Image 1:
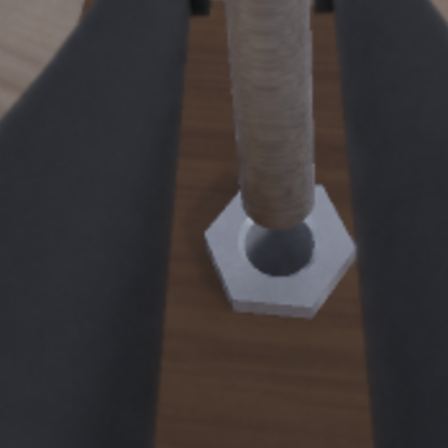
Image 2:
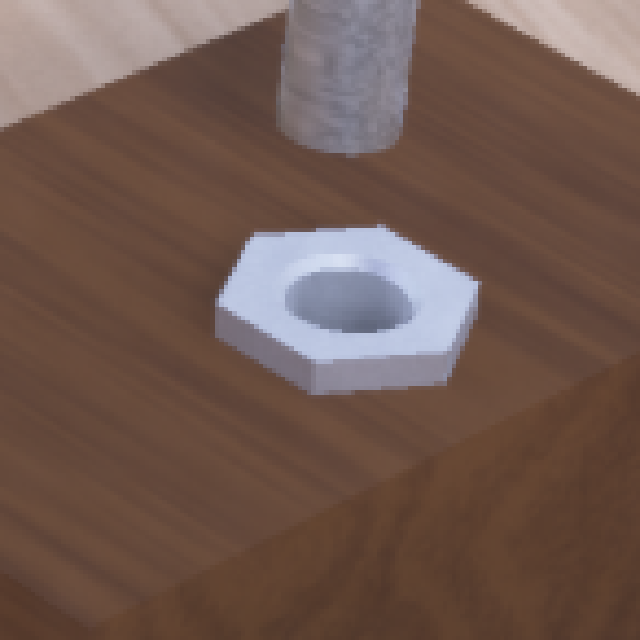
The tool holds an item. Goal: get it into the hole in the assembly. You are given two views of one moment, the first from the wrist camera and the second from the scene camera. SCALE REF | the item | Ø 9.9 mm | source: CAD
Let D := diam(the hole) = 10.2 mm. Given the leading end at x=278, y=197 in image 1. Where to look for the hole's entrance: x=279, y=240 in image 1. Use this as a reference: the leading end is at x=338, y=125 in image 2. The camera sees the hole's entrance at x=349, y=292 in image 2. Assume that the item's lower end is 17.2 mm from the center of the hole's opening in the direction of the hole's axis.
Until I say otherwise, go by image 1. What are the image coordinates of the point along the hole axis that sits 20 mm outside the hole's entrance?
x=276, y=159
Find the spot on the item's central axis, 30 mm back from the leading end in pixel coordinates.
x=269, y=40
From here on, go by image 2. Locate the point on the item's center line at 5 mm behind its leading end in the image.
x=345, y=67
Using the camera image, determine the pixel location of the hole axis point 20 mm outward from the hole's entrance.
x=370, y=75
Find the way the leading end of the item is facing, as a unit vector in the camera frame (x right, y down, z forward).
[-0.13, 0.84, 0.52]
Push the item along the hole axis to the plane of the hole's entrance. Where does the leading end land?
x=320, y=312
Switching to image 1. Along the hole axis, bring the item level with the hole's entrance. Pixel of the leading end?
x=280, y=266
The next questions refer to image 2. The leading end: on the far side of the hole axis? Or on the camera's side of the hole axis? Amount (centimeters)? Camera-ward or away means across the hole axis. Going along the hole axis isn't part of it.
Camera's side, 0.34 cm
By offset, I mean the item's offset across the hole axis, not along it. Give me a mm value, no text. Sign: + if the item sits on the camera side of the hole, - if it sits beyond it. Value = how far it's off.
3.4
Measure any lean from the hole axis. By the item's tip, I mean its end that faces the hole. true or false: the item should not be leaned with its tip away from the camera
false
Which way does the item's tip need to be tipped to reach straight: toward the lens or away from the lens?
Away from the lens, by 4°.
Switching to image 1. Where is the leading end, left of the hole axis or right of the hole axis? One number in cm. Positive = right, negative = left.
0.01
